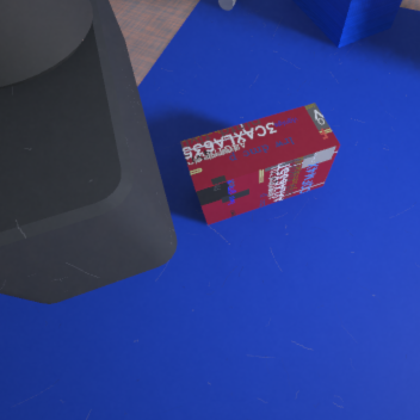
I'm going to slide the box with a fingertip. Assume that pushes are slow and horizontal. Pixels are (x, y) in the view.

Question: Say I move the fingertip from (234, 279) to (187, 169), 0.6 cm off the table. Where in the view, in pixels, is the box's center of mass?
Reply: (259, 166)

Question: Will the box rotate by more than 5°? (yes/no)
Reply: yes
